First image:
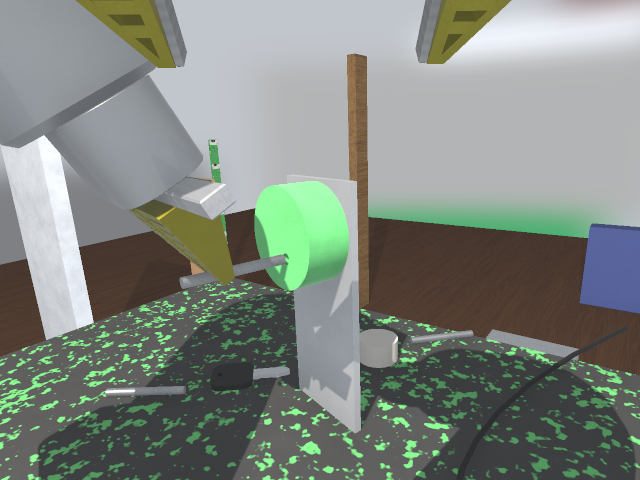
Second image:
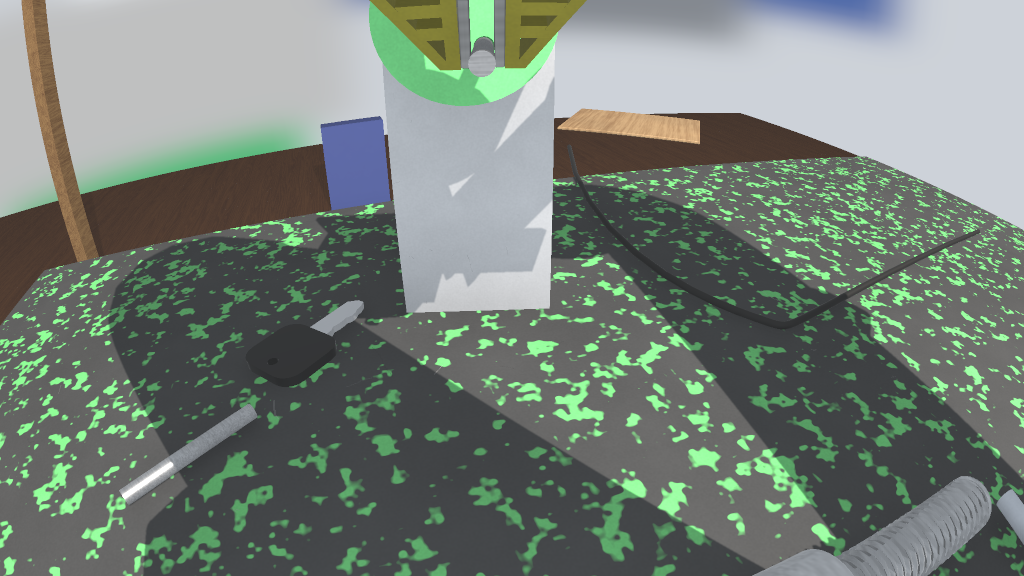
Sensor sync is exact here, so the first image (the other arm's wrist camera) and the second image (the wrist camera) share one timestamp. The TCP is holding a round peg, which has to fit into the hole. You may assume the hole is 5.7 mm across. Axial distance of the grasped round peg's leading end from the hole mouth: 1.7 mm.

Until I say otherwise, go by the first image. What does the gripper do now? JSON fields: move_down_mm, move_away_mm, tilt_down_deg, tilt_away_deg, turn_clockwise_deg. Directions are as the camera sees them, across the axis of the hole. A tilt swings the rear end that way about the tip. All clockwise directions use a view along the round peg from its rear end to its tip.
{"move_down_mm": 0.2, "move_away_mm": -0.1, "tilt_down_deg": 0, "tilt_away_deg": 0, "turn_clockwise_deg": 0}
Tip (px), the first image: (282, 259)
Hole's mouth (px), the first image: (286, 259)
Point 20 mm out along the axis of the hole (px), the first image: (248, 267)
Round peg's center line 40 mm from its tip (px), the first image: (201, 278)
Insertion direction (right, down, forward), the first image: [0.80, -0.19, 0.57]
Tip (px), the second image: (483, 46)
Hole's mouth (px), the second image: (484, 46)
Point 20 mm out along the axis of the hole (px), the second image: (483, 51)
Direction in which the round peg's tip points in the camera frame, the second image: [-0.04, -0.50, 0.87]
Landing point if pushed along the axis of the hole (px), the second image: (483, 45)
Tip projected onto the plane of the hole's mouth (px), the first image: (285, 258)
